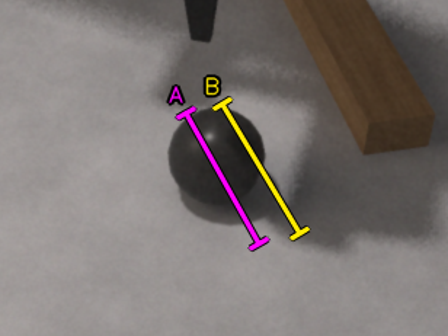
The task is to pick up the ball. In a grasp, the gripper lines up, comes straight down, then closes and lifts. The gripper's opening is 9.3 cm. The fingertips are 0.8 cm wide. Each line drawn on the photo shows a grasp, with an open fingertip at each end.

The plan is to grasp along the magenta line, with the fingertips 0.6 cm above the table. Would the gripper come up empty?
No.
